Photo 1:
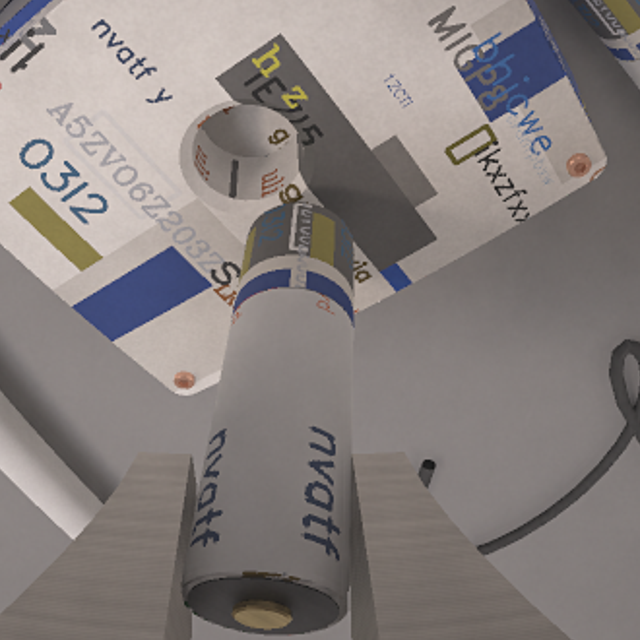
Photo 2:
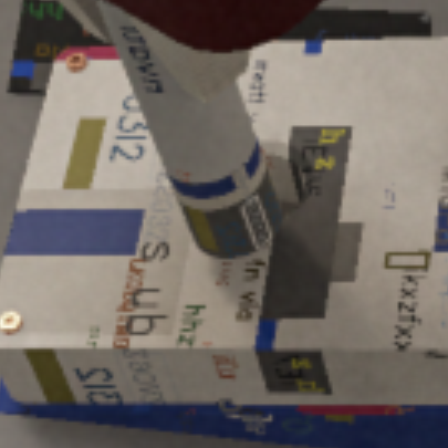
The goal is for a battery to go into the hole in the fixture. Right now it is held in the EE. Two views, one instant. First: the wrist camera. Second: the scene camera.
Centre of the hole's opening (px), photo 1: (247, 160)
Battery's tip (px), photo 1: (300, 244)
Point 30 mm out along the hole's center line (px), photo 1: (240, 276)
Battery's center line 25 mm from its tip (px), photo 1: (289, 350)
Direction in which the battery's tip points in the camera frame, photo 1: [0.09, -0.51, 0.85]
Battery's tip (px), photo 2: (237, 225)
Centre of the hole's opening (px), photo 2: (257, 183)
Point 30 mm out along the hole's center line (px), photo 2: (228, 79)
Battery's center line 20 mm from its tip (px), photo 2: (210, 153)
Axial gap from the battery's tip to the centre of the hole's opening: 6.1 mm
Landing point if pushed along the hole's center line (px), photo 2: (243, 244)
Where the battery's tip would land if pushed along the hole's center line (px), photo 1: (299, 223)
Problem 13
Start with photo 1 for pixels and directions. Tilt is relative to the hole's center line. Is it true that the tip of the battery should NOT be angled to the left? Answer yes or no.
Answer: no
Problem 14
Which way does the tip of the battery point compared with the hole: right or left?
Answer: Right
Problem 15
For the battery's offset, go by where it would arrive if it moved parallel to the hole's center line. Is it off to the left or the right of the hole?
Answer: right
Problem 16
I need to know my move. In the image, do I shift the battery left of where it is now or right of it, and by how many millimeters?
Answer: Left of it, 8.9 mm
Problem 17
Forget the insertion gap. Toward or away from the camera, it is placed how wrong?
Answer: Too far away from the camera
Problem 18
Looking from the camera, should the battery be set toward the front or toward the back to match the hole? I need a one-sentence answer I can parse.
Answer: It should be set toward the front.
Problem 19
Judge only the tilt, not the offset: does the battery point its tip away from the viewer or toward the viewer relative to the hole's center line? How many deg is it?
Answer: 0 degrees
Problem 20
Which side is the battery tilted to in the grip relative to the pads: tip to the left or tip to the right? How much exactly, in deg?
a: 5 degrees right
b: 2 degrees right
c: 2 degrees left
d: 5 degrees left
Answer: a
